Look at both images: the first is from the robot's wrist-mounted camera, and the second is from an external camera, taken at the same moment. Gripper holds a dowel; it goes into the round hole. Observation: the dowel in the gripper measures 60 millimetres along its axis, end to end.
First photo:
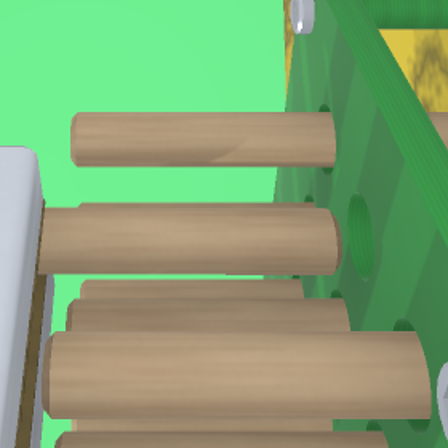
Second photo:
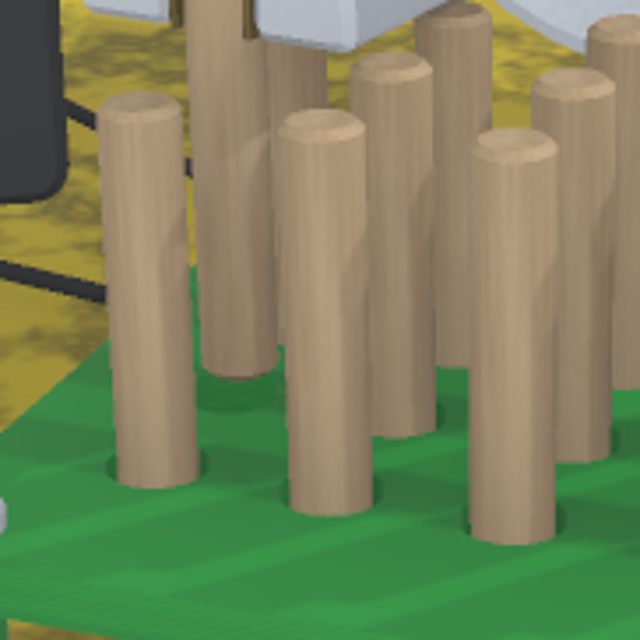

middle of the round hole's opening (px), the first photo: (360, 235)
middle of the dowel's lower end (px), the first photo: (335, 241)
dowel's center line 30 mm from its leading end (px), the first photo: (44, 240)
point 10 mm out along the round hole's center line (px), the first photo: (262, 235)
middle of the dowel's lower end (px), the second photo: (240, 368)
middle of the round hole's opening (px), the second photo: (231, 392)
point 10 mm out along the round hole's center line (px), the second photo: (226, 282)
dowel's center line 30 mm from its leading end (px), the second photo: (225, 25)
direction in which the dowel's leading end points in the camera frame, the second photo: [0.03, 0.92, 0.39]
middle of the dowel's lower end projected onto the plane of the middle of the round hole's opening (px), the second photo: (241, 394)
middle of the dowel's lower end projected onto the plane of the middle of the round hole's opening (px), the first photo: (358, 241)
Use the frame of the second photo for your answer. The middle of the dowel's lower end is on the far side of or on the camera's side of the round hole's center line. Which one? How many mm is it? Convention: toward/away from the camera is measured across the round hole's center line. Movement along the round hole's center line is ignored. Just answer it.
camera's side, 1 mm
